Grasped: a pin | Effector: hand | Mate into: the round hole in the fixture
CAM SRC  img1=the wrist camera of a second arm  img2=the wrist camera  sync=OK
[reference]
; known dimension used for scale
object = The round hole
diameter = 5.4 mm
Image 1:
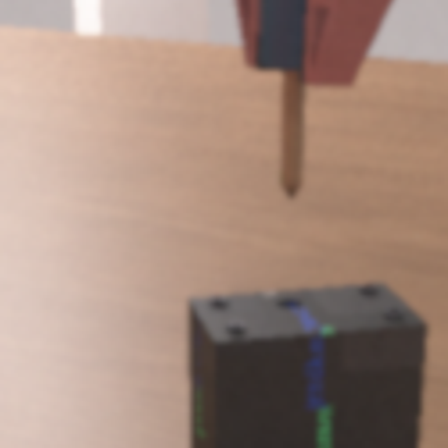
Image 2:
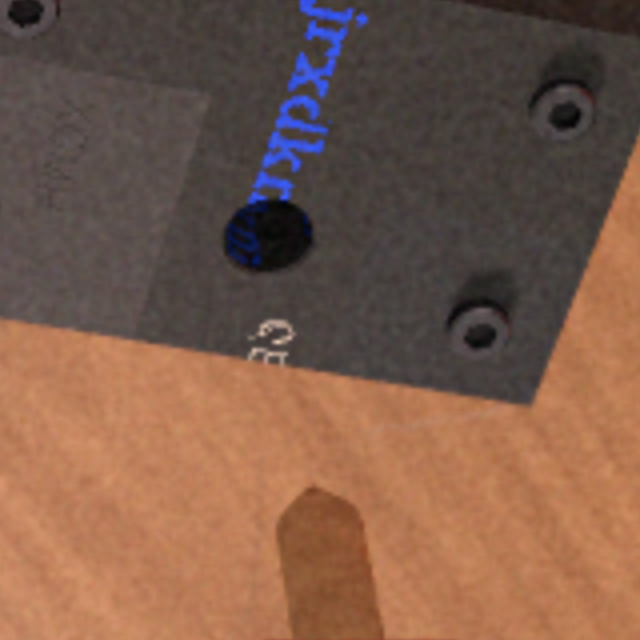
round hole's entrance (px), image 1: (289, 303)
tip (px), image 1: (291, 198)
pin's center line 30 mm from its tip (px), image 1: (294, 49)
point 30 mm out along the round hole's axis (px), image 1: (292, 165)
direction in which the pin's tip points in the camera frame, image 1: [0.02, 0.90, 0.43]
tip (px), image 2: (313, 493)
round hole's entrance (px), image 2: (269, 237)
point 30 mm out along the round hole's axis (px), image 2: (327, 582)
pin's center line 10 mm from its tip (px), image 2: (335, 627)
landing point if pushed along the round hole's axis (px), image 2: (270, 239)
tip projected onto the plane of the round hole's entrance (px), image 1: (289, 303)
